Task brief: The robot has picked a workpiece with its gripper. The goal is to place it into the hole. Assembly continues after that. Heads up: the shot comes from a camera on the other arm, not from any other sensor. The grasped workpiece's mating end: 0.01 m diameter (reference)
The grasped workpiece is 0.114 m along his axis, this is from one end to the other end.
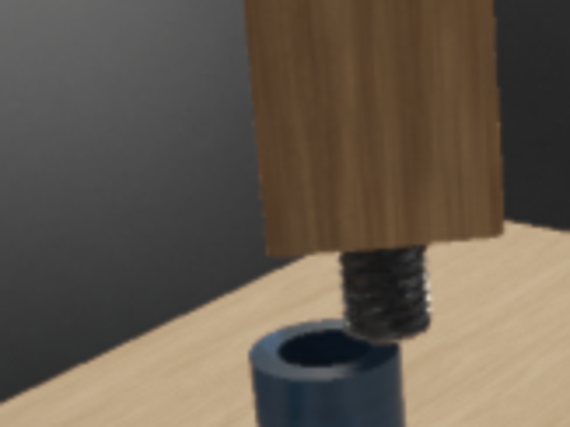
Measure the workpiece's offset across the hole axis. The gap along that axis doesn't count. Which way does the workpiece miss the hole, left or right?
right
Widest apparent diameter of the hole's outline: 95 px
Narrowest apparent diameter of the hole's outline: 37 px
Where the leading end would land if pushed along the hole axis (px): [388, 343]
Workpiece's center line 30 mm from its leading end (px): [367, 54]
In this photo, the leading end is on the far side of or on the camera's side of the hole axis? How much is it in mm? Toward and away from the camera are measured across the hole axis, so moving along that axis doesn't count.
Camera's side, 0.3 mm
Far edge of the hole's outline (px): [323, 329]
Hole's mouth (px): [324, 348]
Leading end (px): [387, 327]
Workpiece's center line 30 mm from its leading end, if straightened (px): [367, 54]
